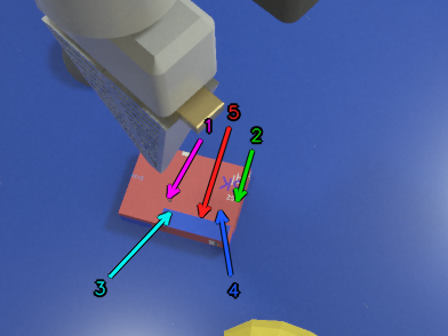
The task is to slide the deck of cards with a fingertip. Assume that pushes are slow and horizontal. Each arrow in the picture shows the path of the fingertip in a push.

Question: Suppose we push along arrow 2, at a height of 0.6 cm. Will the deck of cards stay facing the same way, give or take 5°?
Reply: No
